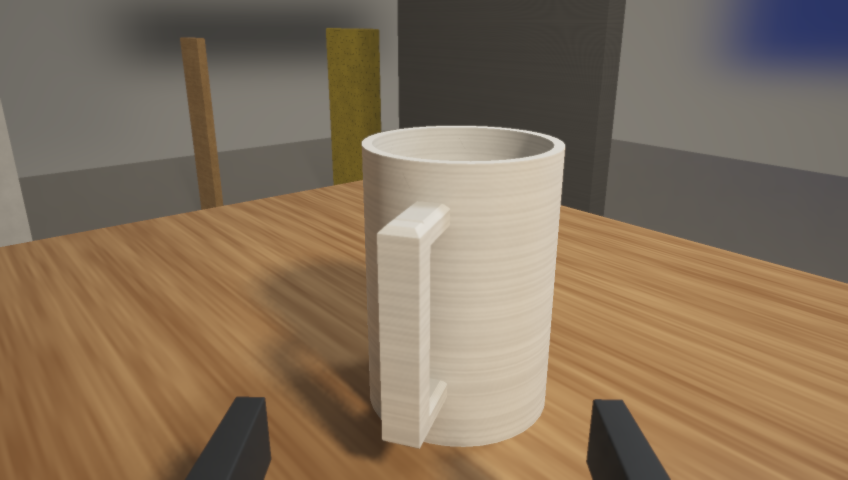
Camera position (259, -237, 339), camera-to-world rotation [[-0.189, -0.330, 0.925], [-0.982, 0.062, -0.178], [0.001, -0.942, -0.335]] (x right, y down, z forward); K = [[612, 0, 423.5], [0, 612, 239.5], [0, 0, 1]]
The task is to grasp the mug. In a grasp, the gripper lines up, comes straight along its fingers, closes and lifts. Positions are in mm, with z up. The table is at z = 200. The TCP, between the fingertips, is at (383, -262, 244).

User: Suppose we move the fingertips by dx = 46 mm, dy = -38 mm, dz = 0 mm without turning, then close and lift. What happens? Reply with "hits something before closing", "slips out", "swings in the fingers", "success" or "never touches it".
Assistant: hits something before closing
